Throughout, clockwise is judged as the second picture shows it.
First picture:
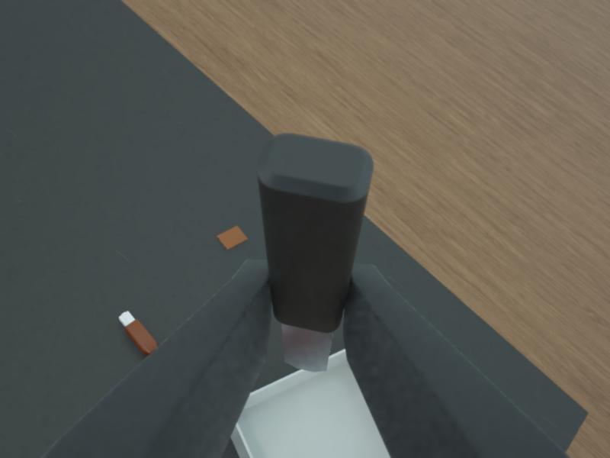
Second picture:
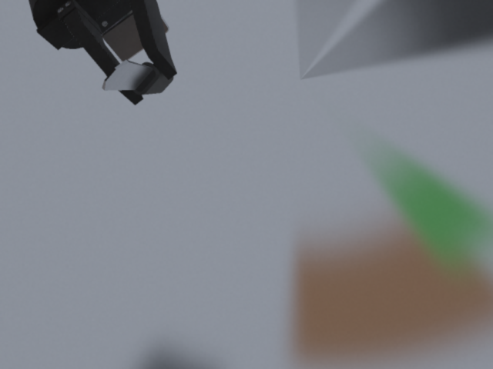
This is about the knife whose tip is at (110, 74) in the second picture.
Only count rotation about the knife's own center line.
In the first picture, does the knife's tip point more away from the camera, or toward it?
away

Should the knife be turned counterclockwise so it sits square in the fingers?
no

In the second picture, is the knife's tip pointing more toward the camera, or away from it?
toward
